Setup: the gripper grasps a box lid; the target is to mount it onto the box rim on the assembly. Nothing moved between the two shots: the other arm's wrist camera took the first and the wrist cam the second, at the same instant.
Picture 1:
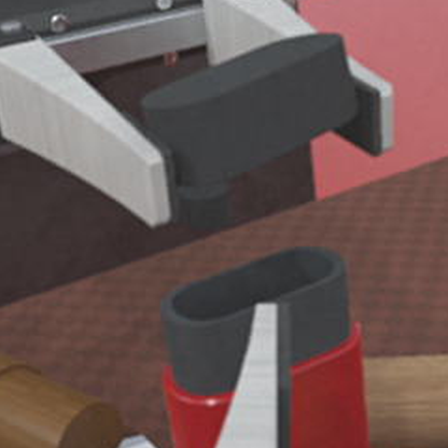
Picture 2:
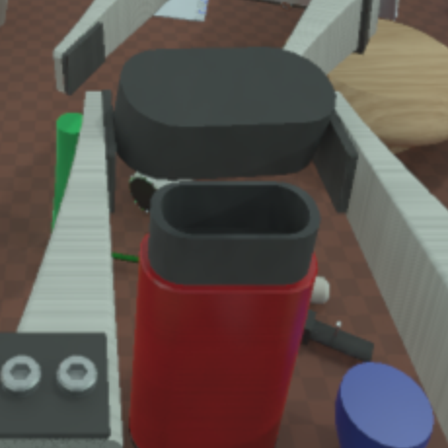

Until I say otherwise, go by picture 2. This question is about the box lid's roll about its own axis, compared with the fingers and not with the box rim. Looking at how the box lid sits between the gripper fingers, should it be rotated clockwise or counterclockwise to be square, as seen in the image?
Clockwise
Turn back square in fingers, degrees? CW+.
+8°
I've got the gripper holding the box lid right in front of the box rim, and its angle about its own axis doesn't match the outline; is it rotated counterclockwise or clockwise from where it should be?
It's rotated 9° counterclockwise from where it should be.
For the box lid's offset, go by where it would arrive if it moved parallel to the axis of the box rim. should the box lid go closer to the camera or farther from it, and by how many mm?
farther from the camera, 9 mm
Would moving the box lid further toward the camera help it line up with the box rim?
No
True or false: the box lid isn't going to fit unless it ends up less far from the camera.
False
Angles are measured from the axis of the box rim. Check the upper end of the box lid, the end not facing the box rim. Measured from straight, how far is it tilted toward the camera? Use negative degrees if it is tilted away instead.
5°
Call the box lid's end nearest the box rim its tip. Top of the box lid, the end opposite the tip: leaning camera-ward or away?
Camera-ward
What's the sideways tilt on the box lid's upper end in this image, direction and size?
Right, 7°
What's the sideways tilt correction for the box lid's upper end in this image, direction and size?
Left, 7°
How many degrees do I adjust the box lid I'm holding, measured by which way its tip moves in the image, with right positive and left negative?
7°
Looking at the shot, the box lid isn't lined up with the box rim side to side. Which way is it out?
Left
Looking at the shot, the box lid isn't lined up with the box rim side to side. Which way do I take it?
Right
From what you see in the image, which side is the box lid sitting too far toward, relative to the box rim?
The left
